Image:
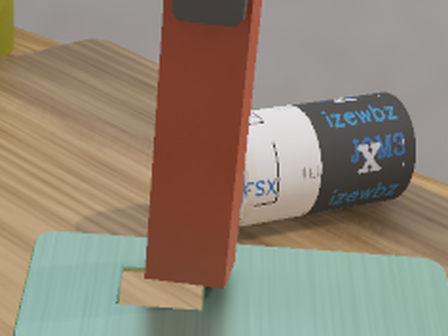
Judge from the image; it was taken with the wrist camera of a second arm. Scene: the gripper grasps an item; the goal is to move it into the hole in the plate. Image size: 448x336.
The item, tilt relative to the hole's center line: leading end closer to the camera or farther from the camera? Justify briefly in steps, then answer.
Leading end at x=190, y=270
50 mm back along its center line: x=211, y=25
If it were straight, that would be at x=209, y=34
The difference has a component of 11.5 px farther from the camera
At about 1.74 px/mm, that's 11.5 / 1.74 = 6.6 mm
Its back end leans asin(6.6 / 50) = 8° that way, so its leading end points closer to the camera
Answer: closer
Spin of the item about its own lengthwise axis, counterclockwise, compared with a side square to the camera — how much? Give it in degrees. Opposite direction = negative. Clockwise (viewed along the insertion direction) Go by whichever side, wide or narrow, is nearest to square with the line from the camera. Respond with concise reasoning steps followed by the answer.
Across its leading end, its midline runs from x=151, y=265 to x=229, y=275
Square to the camera, that would run from x=151, y=267 to x=229, y=273
So it's rolled about 7° clockwise
Answer: -7
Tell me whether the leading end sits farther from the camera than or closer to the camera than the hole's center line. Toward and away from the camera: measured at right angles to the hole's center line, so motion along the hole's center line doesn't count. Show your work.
Leading end at x=190, y=270, hole at x=161, y=286
Gap along the axis ≈ 2.3 mm
Pushed straight in, it lands at x=189, y=280
Its miss has a component of 7.9 px farther from the camera
Scale that way ≈ 2.18 px/mm
Offset = 7.9 / 2.18 = 3.6 mm
Answer: farther
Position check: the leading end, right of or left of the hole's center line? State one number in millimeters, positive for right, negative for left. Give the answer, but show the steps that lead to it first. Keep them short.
Leading end at x=190, y=270, hole at x=161, y=286
Gap along the axis ≈ 2.3 mm
Pushed straight in, it lands at x=189, y=280
Its miss has a component of 27.3 px right
Scale that way ≈ 4.59 px/mm
Offset = 27.3 / 4.59 = 5.9 mm
Answer: 5.9
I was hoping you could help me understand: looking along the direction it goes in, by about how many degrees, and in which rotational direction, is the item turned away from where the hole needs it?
8° clockwise
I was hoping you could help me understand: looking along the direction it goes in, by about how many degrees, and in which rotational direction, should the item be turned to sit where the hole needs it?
8° counterclockwise
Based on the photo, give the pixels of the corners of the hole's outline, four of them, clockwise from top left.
x=123, y=264, x=203, y=270, x=201, y=309, x=118, y=302
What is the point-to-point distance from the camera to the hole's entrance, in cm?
32.3 cm
